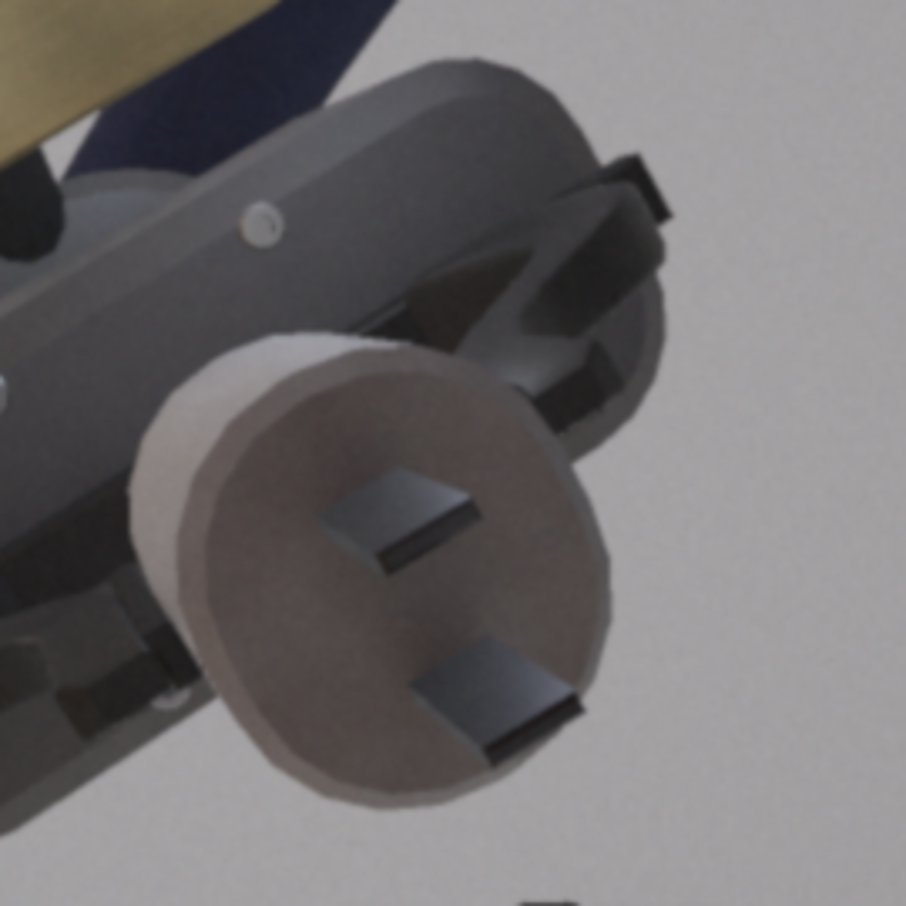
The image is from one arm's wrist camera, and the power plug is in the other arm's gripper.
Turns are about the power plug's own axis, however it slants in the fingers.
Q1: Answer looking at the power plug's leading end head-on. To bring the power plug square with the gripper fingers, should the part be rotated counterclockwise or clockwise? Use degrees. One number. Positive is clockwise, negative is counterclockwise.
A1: -2.2
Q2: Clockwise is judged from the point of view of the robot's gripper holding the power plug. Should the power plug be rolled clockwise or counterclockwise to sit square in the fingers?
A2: clockwise
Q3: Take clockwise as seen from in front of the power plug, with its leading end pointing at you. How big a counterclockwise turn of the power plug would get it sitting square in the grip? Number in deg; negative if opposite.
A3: 2.2
